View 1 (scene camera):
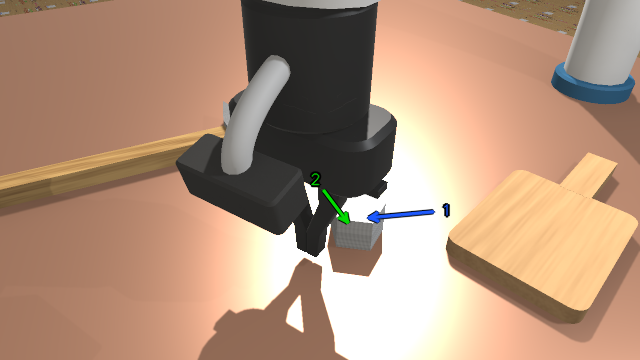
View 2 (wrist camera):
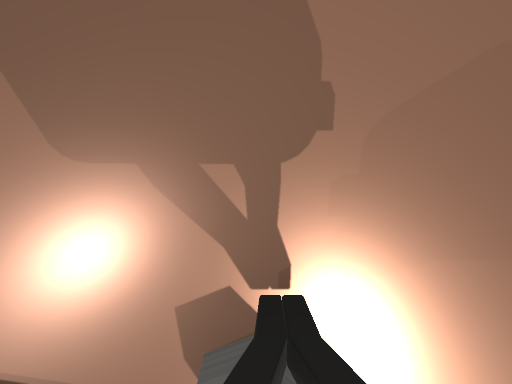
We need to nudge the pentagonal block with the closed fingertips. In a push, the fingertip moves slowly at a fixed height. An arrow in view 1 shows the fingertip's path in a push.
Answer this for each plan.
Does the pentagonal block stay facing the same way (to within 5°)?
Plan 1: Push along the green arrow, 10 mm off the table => No.
